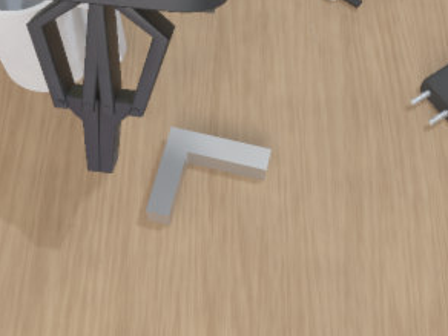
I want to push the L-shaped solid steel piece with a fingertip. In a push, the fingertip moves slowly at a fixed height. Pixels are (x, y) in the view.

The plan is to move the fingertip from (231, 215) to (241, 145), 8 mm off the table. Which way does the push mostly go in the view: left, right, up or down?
up

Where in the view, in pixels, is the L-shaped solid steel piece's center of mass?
(198, 166)

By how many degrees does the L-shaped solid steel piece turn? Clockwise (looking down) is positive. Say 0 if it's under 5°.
-36
